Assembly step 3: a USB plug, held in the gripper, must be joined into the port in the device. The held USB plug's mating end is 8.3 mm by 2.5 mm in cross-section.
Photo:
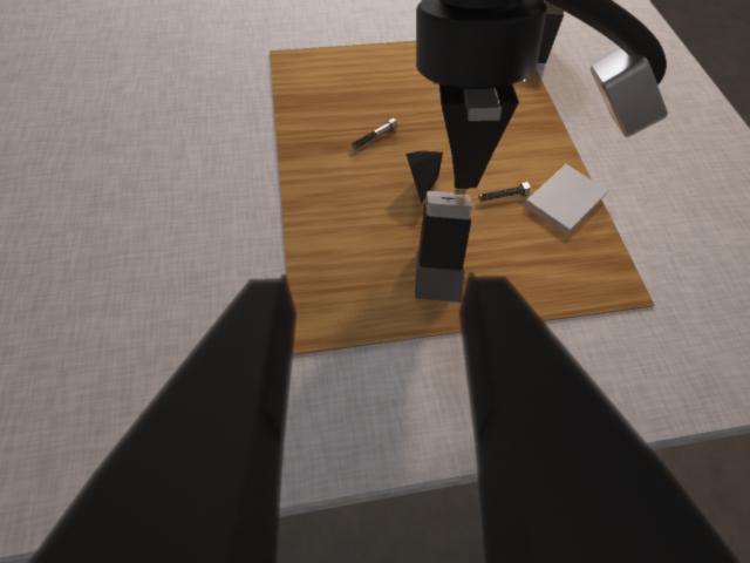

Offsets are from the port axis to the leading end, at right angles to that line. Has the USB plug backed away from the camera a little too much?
Yes

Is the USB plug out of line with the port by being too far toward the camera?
No

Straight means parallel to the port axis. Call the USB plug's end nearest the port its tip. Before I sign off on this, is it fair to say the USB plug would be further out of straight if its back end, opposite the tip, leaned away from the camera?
No

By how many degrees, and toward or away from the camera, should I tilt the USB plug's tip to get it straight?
19 degrees, toward the camera.

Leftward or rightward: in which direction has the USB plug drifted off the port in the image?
Rightward
